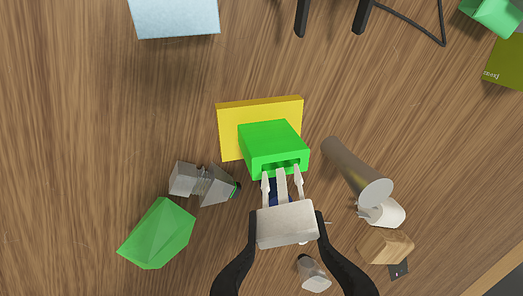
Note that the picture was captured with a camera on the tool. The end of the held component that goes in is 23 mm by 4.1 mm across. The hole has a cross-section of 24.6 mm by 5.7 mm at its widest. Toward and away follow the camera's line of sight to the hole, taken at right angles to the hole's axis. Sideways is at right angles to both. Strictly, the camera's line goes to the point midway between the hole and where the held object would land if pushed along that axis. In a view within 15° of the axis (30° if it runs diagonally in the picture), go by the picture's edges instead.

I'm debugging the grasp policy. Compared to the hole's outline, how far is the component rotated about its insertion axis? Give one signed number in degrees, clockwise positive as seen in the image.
-17.0°
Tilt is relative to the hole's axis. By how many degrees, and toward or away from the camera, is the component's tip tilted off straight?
7.2 degrees, away from the camera.
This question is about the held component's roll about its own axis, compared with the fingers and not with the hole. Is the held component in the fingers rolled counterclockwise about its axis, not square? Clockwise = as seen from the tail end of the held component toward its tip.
yes
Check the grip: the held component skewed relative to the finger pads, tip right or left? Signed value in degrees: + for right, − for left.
0.0
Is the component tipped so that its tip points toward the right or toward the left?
Its tip points toward the right.
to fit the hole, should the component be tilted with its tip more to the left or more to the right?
left
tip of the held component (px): (280, 170)
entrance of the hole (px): (281, 164)
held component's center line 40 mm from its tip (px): (286, 226)
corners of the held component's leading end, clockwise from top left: (262, 171), (297, 163), (298, 168), (264, 176)
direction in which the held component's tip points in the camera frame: [0.00, -0.55, 0.84]
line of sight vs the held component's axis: 38.4 degrees
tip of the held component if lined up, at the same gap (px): (284, 170)
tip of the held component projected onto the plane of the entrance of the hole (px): (277, 164)
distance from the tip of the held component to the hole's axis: 3 mm
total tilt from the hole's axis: 15.9 degrees
